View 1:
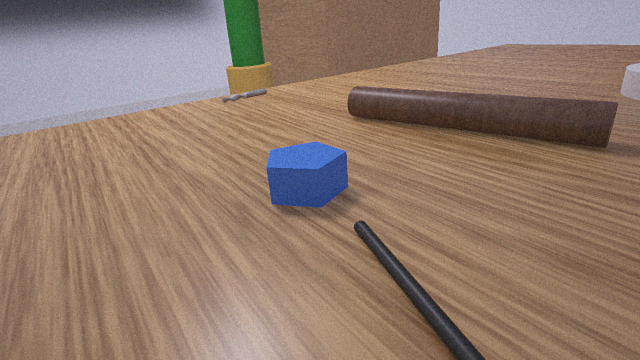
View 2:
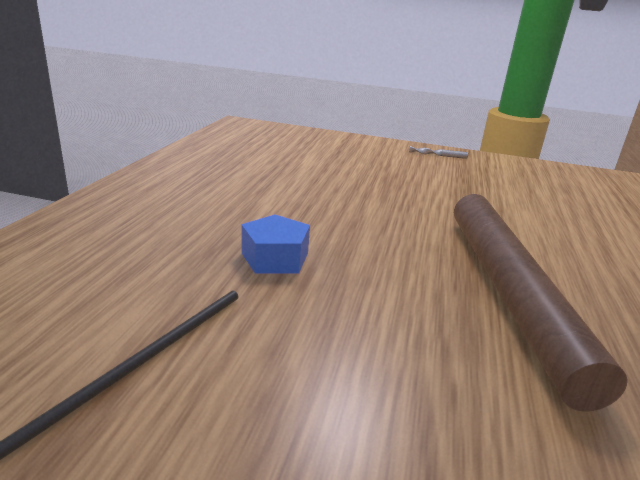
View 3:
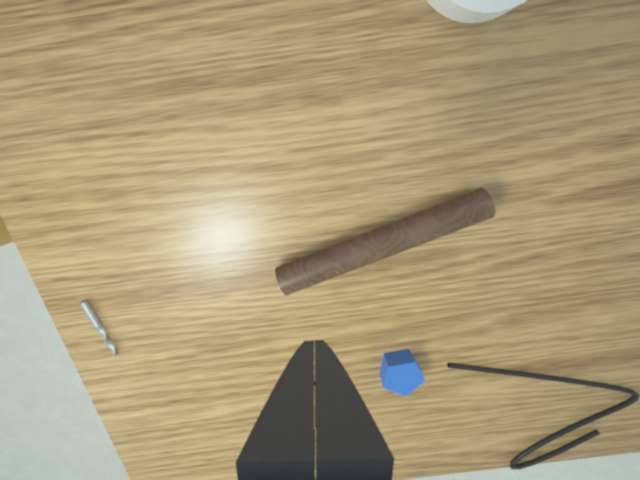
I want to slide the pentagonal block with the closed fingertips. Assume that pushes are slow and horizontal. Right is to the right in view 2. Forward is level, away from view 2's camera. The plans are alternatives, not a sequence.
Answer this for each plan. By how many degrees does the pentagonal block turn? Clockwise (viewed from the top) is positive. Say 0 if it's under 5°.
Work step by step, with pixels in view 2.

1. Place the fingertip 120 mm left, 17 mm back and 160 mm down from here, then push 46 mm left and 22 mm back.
Center of mass: (276, 244)
Path: (363, 244) to (296, 255)
Looking along the push, its line passes 13 mm left of the center of mass.
Pushing on the left turns it clockwise.
Answer: 11

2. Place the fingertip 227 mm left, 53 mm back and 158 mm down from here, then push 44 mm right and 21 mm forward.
Center of mass: (276, 244)
Path: (201, 257) to (273, 246)
The line of the push goes through the center of mass.
That leaves almost no lever to turn it.
Answer: 0
